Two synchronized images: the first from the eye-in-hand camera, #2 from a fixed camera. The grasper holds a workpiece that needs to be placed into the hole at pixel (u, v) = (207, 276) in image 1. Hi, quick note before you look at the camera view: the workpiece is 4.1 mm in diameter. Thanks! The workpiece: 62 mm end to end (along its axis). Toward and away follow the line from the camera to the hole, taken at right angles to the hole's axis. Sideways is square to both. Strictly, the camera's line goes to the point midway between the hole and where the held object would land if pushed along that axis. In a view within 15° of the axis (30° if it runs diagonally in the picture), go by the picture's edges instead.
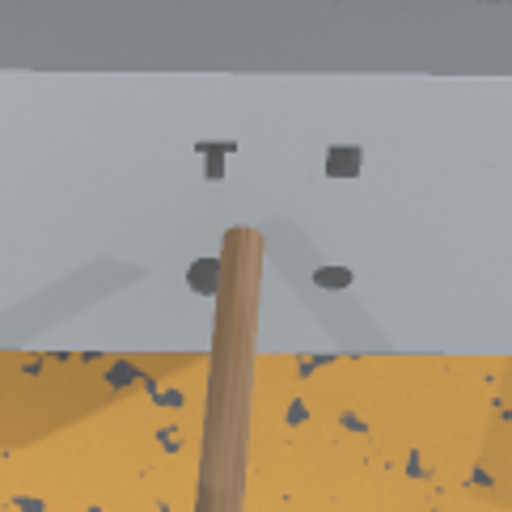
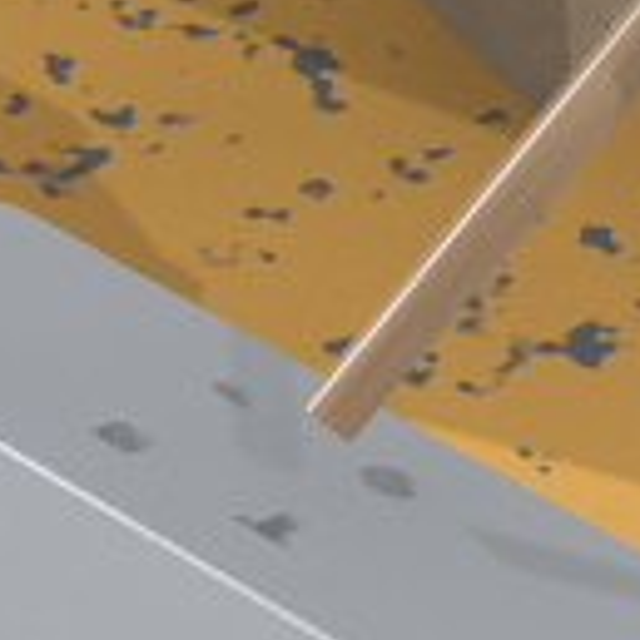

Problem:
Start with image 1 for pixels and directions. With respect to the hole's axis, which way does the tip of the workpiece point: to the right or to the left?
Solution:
right
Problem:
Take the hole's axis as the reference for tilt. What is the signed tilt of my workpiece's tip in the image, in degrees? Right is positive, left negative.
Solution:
19°
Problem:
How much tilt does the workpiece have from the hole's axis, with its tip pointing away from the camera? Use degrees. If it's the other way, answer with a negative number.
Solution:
-24
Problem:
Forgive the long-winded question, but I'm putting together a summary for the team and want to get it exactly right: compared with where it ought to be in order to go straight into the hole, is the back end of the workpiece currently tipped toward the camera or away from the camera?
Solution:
Away
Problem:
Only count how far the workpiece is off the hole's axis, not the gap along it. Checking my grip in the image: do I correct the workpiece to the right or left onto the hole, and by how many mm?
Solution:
Left, 4.6 mm
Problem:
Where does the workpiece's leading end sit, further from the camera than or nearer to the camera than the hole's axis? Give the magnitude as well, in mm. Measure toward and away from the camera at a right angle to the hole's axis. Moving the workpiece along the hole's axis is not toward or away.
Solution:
5.0 mm nearer
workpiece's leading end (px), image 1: (243, 239)
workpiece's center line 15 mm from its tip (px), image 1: (231, 366)
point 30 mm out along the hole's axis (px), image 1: (255, 427)
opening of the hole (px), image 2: (392, 482)
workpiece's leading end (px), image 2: (325, 423)
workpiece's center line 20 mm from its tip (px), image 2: (522, 185)
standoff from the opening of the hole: 4.8 mm
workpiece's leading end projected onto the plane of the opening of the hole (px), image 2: (306, 486)
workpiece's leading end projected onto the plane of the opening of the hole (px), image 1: (235, 220)
